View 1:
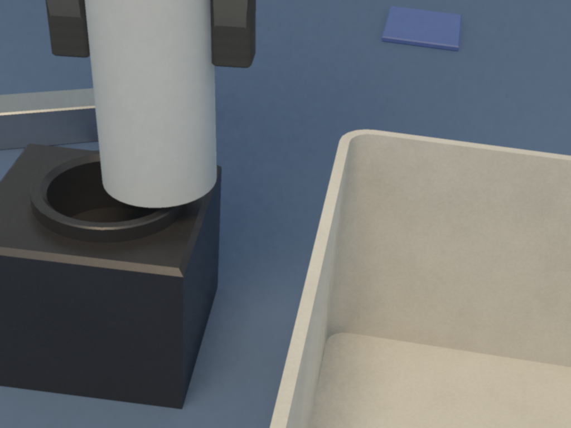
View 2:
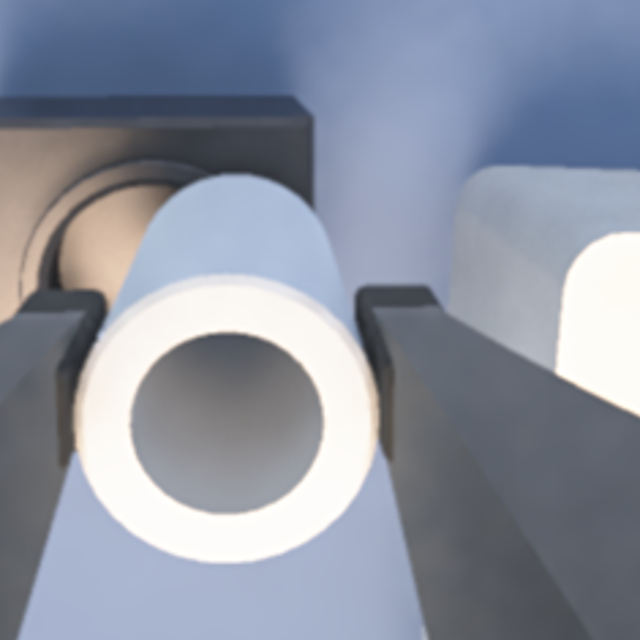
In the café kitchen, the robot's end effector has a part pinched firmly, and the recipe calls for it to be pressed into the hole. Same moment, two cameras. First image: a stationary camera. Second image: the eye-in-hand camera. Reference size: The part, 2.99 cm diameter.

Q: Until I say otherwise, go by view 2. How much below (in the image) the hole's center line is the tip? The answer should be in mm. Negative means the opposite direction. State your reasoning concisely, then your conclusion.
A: Tip at [235, 271], hole at [152, 291]
Gap along the axis ≈ 2.2 mm
Pushed straight in, it lands at [235, 268]
Its miss has a component of 21.5 px toward the top of the picture
Scale that way ≈ 6.29 px/mm
Offset = 21.5 / 6.29 = 3.4 mm
=> -3.4

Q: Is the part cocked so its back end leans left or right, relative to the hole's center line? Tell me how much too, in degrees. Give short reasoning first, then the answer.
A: Tip at [235, 271]
50 mm back along its center line: [229, 384]
If it were straight, that would be at [249, 381]
The difference has a component of 19.8 px left
At about 9.28 px/mm, that's 19.8 / 9.28 = 2.1 mm
Its back end leans asin(2.1 / 50) = 2° that way, so its tip points right
=> Left, 2°
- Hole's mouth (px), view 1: [109, 185]
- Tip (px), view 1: [160, 177]
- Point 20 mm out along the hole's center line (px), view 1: [106, 117]
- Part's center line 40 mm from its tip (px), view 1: [151, 34]
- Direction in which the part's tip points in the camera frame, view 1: [-0.02, 0.84, 0.54]
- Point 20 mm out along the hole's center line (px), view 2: [146, 328]
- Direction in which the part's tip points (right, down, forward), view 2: [-0.04, -0.19, 0.98]
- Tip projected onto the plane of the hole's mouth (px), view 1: [160, 184]

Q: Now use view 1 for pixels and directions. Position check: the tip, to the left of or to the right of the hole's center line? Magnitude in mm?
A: Right, 13.2 mm

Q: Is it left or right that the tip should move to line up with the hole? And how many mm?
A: Left, 13.2 mm
